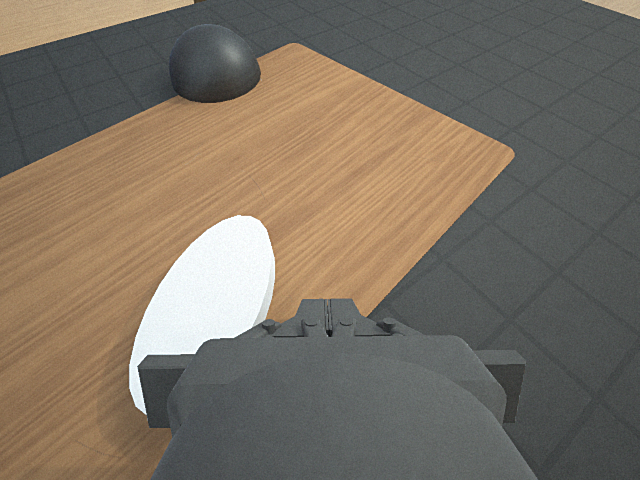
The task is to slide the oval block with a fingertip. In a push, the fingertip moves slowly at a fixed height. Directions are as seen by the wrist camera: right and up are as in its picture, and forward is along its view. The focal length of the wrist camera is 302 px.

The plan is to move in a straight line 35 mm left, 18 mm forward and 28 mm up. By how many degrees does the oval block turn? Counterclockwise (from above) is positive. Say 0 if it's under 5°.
28

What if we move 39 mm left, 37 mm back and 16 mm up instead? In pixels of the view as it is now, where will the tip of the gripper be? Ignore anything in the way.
[207, 286]

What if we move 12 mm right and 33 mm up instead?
[355, 232]

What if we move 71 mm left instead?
[164, 309]
